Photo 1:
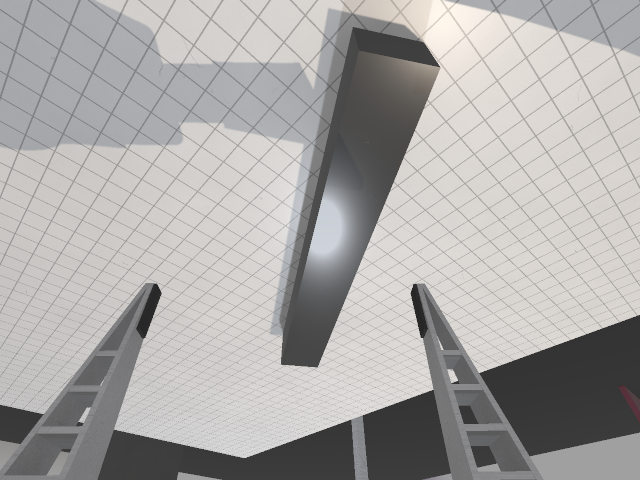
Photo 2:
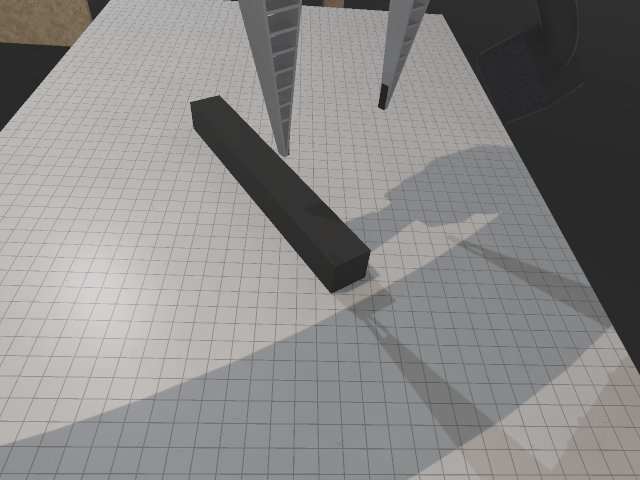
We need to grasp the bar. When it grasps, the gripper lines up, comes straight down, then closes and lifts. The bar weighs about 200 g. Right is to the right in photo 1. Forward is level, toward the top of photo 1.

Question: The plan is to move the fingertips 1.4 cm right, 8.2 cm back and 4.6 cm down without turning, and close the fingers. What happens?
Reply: The fingers miss it, and close on air.

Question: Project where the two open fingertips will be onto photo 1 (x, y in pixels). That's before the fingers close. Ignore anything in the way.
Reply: (245, 308) and (396, 308)

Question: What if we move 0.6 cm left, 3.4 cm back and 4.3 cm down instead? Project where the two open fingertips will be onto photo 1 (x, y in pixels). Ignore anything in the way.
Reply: (193, 262) and (373, 262)

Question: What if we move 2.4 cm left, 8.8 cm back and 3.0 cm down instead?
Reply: (180, 338) and (336, 337)

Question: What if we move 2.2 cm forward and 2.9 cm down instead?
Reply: (164, 192) and (408, 194)

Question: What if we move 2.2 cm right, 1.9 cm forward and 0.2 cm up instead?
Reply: (207, 256) and (487, 257)
